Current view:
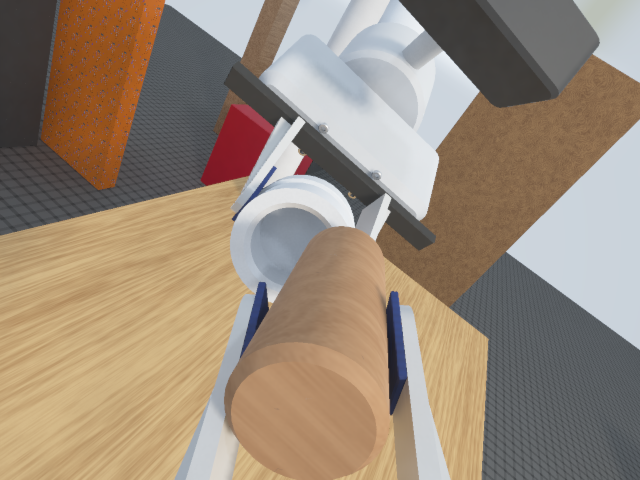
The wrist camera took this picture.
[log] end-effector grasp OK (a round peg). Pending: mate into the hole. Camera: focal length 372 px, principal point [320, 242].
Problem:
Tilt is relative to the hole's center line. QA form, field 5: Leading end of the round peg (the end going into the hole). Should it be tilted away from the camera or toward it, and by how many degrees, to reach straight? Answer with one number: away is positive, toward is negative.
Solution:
4°

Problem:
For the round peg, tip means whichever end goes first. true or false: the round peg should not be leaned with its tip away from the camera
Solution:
false

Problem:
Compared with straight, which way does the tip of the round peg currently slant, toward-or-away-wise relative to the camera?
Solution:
Toward the camera

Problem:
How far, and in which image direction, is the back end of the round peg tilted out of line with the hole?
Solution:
4° to the left

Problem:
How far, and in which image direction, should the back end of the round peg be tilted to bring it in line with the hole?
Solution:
4° to the right

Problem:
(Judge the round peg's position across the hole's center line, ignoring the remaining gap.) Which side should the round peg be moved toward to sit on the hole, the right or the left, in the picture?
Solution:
left

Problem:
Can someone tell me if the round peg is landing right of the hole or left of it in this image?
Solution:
It's landing right of it.

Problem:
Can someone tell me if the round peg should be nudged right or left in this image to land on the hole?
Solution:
It should be nudged left.
